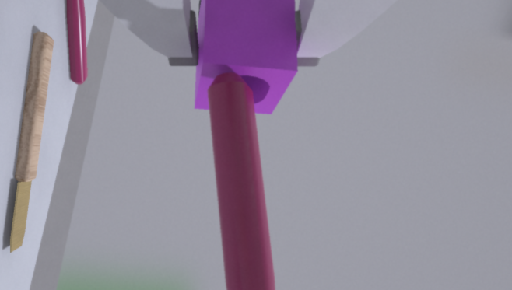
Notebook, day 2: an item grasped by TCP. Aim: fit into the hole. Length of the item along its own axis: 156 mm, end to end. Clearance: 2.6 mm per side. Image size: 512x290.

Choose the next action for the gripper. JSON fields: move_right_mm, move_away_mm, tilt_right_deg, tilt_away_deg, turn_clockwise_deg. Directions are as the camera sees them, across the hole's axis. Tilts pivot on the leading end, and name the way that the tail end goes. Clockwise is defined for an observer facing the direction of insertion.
{"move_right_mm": 3.8, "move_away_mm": 11.1, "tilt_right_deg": -7, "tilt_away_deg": -6, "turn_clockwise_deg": 27}

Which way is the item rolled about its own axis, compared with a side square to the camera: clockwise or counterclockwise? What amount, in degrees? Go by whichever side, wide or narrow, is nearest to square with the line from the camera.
counterclockwise, 16 deg
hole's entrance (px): [241, 91]
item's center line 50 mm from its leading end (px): [247, 251]
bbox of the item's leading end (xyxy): [215, 72, 242, 84]
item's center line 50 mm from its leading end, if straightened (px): [226, 251]
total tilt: 9 deg
